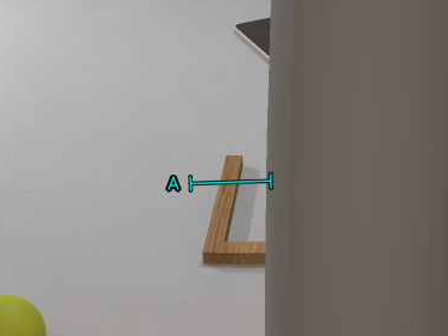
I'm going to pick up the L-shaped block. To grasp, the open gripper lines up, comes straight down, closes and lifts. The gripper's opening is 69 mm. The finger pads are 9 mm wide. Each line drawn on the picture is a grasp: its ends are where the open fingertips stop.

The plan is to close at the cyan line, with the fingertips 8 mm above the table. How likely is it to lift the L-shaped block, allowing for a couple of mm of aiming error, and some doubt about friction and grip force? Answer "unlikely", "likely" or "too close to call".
likely
